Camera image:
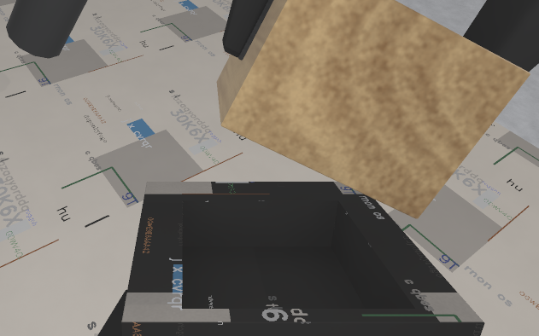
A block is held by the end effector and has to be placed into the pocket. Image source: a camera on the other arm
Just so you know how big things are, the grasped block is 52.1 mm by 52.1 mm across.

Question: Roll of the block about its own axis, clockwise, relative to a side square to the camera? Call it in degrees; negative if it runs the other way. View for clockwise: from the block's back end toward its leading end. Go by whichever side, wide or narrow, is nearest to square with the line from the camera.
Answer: -19
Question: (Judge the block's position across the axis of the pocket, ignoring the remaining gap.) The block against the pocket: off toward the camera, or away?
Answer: away
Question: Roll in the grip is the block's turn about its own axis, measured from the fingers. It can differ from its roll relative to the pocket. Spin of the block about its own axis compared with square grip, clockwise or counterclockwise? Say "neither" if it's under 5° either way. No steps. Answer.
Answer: neither
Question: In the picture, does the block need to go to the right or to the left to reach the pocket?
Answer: It needs to go to the left.
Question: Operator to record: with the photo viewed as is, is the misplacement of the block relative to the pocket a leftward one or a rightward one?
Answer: Rightward
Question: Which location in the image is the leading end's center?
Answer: [299, 139]
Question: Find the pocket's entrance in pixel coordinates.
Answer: [275, 243]
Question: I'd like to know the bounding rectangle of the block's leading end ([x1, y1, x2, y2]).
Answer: [216, 82, 417, 219]
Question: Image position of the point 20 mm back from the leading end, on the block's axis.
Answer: [337, 76]
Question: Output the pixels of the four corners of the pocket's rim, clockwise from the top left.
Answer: [182, 200], [338, 200], [415, 308], [182, 308]
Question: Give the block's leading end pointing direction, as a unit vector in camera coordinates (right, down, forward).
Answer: [-0.43, 0.84, 0.34]
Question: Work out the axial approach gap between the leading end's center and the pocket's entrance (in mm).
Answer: 34.6
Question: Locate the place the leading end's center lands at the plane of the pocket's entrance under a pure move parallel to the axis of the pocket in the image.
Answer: [288, 241]
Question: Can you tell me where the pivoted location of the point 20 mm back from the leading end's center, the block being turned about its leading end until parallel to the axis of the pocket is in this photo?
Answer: [306, 69]
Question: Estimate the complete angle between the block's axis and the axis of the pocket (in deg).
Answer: 25
